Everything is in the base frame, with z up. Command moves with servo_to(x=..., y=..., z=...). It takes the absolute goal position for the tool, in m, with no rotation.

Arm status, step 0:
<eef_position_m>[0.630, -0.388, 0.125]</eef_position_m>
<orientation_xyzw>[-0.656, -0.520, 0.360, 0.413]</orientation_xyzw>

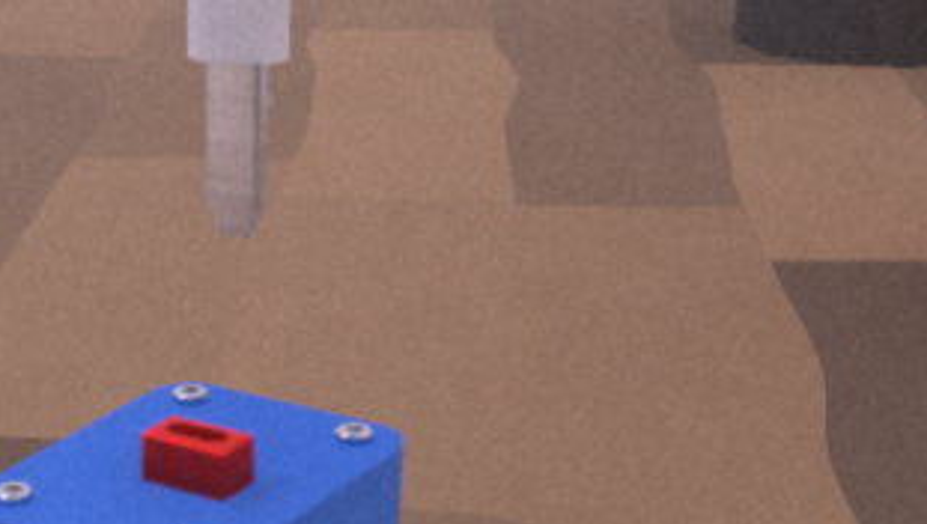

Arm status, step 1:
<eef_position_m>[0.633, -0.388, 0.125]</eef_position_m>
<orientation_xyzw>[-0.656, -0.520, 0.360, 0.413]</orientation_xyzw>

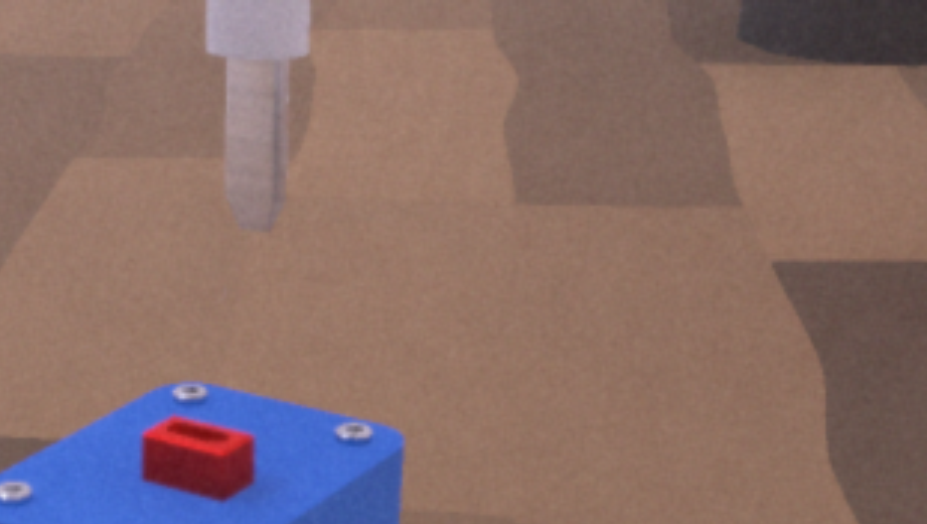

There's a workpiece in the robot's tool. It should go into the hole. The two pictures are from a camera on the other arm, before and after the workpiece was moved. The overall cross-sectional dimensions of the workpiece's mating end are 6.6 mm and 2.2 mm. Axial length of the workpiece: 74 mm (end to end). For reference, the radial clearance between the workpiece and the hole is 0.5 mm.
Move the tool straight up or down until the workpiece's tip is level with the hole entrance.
servo_to(x=0.633, y=-0.388, z=0.102)

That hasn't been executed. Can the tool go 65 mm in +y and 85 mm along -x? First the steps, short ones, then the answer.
Now at [0.633, -0.388, 0.125]
Move by [-0.085, 0.065, 0.000]
x: 0.633 - 0.085 = 0.548
y: -0.388 + 0.065 = -0.323
z: 0.125 + 0.000 = 0.125
So: servo_to(x=0.548, y=-0.323, z=0.125)

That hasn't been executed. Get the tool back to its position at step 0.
servo_to(x=0.630, y=-0.388, z=0.125)
